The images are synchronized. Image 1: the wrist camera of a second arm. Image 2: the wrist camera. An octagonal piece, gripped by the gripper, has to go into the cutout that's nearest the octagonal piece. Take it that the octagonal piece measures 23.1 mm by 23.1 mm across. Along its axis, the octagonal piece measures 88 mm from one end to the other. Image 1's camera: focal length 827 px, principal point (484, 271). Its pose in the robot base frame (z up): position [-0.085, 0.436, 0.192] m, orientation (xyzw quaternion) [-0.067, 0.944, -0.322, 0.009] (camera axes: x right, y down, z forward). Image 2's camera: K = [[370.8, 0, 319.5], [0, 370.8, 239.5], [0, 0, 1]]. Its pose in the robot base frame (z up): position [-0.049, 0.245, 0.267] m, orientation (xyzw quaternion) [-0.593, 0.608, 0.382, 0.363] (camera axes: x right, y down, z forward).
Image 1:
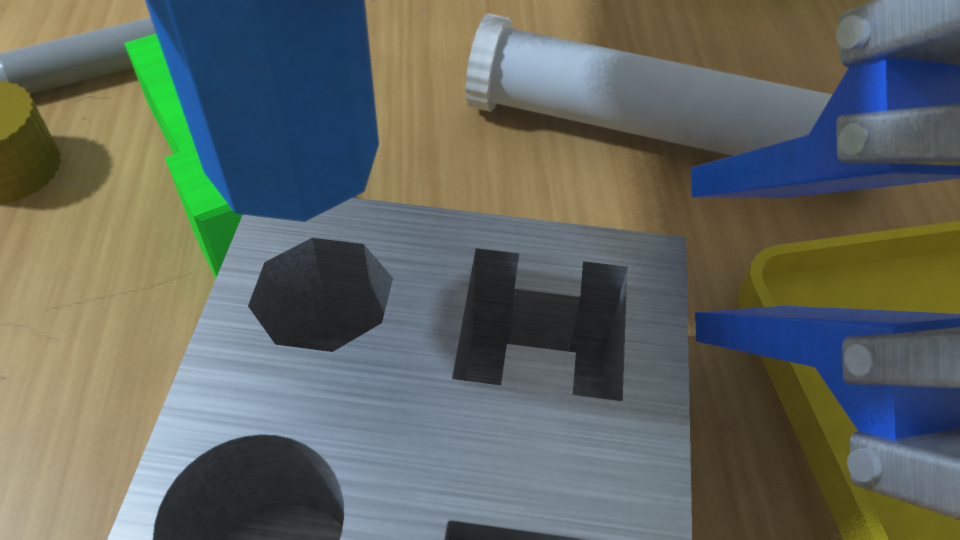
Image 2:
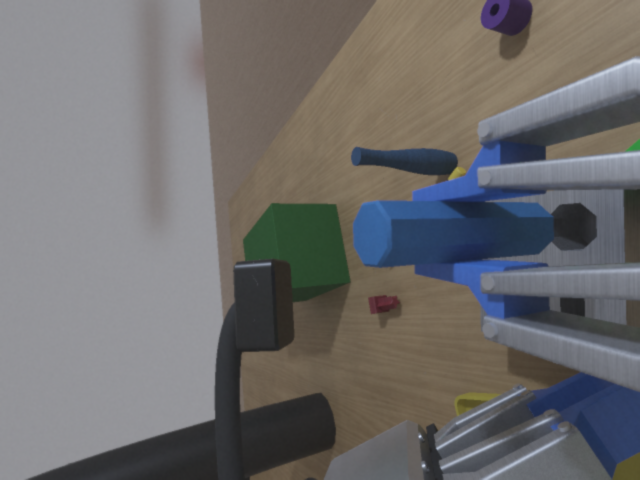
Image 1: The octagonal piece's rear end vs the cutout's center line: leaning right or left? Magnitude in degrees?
right, 0.1°
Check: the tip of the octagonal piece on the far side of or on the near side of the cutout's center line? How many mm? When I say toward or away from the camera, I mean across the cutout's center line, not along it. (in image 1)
0 mm
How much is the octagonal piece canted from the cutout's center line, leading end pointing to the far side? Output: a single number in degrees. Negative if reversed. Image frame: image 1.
0.1
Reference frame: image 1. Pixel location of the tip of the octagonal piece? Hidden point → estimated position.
(294, 163)
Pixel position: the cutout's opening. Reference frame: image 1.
(321, 291)
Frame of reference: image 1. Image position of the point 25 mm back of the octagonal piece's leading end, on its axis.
(262, 15)
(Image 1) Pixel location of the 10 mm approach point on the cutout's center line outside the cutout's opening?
(313, 256)
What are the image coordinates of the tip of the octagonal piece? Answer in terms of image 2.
(529, 228)
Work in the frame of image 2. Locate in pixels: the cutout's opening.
(570, 227)
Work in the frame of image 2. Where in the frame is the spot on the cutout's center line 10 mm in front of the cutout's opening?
(557, 227)
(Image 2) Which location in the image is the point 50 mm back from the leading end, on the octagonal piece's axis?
(448, 231)
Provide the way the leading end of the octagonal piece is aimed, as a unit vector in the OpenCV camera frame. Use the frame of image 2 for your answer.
[0.90, -0.04, 0.44]
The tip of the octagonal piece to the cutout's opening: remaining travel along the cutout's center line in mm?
31 mm
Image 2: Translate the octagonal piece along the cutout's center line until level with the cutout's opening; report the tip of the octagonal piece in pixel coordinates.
(570, 227)
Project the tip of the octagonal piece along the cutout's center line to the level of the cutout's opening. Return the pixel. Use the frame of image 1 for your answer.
(322, 291)
